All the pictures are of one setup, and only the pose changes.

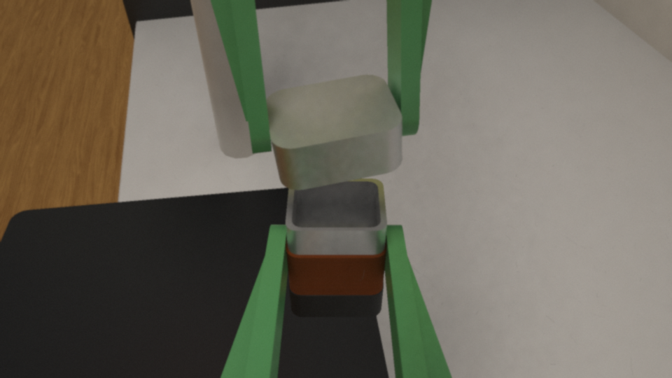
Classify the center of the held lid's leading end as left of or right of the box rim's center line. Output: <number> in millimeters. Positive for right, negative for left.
-0.1
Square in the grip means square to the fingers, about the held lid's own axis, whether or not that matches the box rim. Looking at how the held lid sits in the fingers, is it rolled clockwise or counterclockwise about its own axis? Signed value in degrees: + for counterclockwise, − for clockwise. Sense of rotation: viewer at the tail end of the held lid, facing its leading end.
0
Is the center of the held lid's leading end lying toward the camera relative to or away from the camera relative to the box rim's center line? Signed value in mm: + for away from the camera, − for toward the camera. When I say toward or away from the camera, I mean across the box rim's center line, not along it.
6.6
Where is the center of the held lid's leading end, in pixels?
(336, 150)
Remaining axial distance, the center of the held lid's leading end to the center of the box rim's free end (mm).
12.0 mm

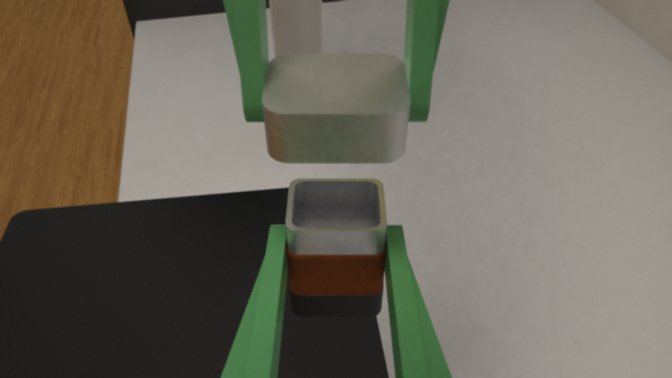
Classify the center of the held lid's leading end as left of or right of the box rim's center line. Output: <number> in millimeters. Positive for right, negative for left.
0.0
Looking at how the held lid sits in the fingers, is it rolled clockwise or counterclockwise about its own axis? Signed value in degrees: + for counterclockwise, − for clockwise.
0
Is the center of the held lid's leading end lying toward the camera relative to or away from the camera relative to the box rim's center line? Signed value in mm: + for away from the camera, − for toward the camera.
0.0
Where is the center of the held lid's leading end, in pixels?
(336, 130)
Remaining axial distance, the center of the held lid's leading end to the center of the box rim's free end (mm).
23.2 mm

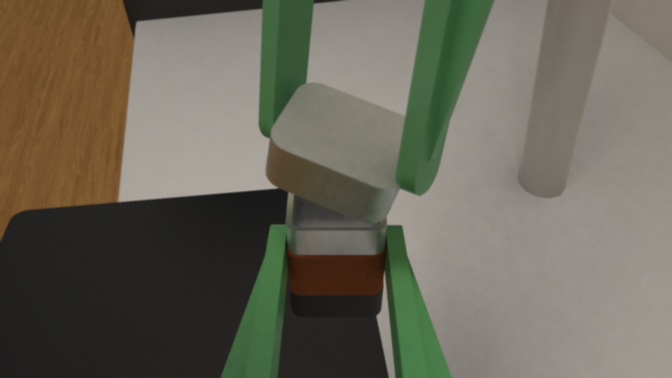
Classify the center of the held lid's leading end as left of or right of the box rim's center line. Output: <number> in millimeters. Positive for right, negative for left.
0.1
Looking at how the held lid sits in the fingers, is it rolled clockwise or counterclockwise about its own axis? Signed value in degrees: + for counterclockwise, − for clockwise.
17
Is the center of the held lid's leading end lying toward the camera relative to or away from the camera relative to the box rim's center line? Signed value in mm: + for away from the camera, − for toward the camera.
-1.9
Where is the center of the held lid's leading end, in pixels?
(336, 169)
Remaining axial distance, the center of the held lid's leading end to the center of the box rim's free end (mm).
13.1 mm

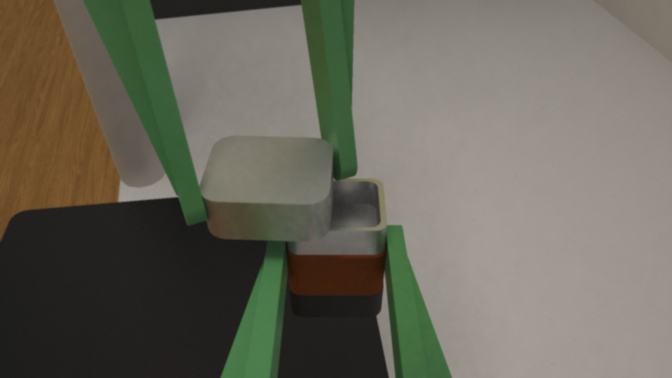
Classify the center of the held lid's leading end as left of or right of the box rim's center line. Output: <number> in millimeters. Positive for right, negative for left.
-16.2
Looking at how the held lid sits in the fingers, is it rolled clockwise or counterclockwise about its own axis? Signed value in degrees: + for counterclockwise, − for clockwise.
-27
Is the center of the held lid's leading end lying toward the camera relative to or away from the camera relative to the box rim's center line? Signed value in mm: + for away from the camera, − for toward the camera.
0.0
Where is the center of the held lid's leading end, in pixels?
(273, 205)
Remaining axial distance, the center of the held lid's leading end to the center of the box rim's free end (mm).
0.6 mm

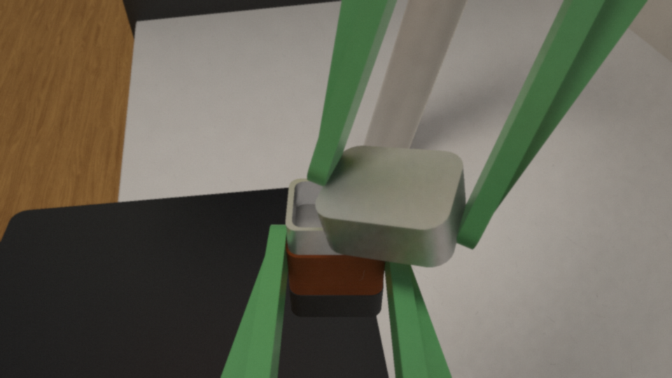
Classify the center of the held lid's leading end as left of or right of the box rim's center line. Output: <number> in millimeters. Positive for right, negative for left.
15.2
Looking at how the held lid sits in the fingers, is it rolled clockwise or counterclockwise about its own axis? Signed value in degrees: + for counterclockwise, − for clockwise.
2
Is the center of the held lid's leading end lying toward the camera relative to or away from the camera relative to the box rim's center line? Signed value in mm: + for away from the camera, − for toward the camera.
-9.0
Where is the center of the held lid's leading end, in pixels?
(396, 221)
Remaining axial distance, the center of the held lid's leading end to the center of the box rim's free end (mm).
3.8 mm

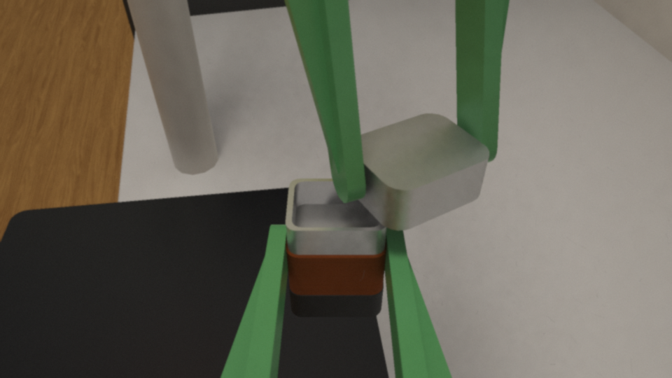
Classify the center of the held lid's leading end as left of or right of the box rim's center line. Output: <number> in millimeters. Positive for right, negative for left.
19.5
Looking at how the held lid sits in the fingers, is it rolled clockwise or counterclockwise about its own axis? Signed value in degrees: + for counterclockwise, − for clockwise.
9
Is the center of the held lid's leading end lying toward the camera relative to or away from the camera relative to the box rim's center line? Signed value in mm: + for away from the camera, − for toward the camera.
5.8
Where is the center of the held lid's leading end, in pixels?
(413, 188)
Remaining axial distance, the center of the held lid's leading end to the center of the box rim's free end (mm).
1.8 mm

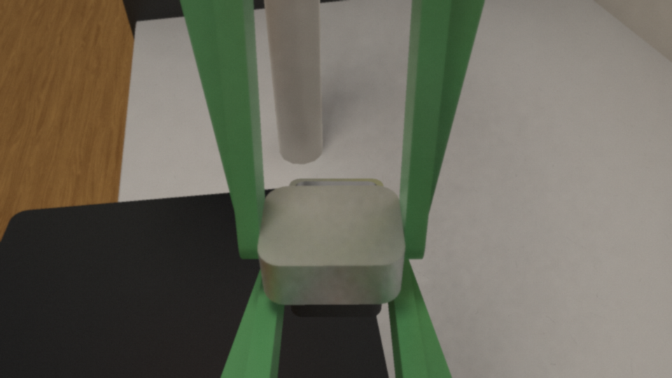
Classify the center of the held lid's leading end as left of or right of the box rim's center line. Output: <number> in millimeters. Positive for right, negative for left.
-1.0
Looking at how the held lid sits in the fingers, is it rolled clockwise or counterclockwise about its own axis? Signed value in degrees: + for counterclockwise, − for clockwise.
0
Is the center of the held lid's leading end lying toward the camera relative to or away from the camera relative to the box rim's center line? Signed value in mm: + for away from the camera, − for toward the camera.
-19.8
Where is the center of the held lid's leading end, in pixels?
(332, 262)
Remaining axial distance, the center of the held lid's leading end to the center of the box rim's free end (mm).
0.6 mm
